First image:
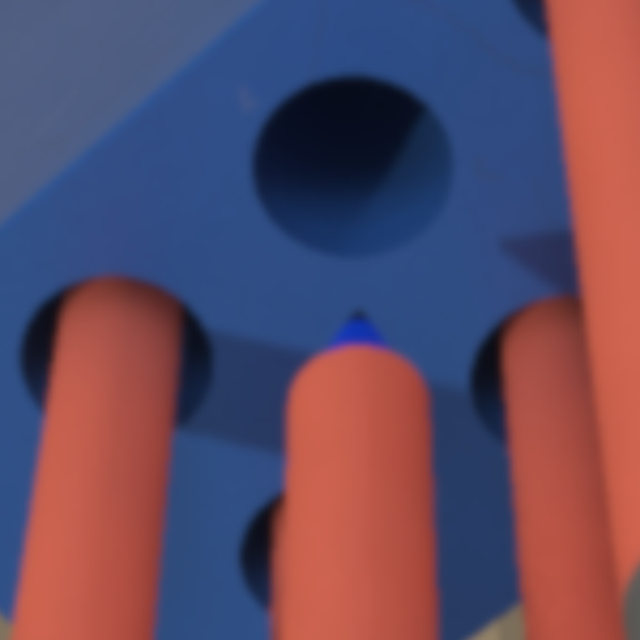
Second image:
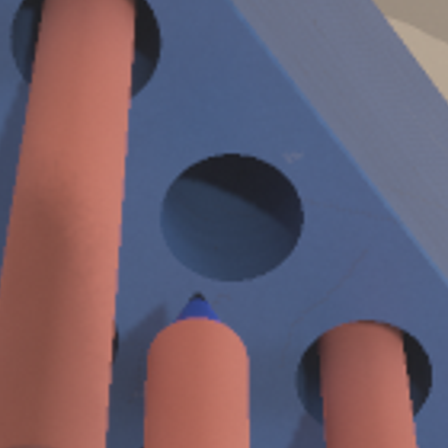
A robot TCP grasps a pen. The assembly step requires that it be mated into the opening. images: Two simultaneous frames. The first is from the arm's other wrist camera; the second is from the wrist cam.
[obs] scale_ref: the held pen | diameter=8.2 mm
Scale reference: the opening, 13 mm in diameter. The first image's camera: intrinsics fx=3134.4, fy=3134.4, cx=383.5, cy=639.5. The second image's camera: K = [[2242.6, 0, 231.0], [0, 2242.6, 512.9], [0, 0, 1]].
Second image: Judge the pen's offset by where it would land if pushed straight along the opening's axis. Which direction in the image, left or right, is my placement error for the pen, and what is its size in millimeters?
Left, 3.0 mm
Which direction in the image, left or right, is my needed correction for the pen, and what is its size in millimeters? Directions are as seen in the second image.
Right, 3.0 mm
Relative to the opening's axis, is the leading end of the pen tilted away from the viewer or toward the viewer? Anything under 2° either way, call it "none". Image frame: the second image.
none
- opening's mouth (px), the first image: x=352, y=168
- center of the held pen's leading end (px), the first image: x=358, y=316
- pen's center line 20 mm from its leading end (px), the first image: x=359, y=492
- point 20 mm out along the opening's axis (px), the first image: x=352, y=321
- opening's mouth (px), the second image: x=231, y=218
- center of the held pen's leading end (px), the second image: x=198, y=296
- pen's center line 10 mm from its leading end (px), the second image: x=197, y=356
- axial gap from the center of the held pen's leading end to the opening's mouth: 14.0 mm
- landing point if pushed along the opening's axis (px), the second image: x=198, y=219
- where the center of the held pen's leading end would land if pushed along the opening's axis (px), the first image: x=358, y=209
